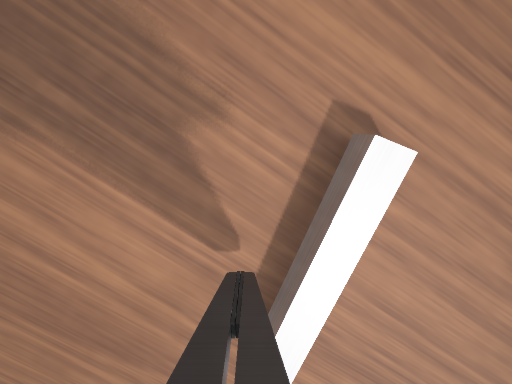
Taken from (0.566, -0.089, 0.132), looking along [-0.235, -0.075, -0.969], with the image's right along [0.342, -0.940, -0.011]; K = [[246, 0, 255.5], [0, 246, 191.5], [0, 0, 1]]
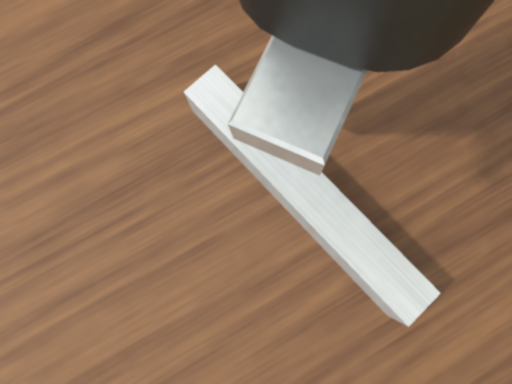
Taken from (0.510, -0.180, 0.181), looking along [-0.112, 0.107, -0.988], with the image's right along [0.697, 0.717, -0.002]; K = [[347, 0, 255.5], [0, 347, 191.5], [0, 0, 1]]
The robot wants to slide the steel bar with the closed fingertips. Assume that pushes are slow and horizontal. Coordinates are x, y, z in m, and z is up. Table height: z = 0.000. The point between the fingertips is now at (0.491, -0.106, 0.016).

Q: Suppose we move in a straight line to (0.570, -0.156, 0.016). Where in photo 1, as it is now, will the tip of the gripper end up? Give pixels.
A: (394, 170)

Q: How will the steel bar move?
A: It slides, and turns clockwise by about 15° (seen from above).
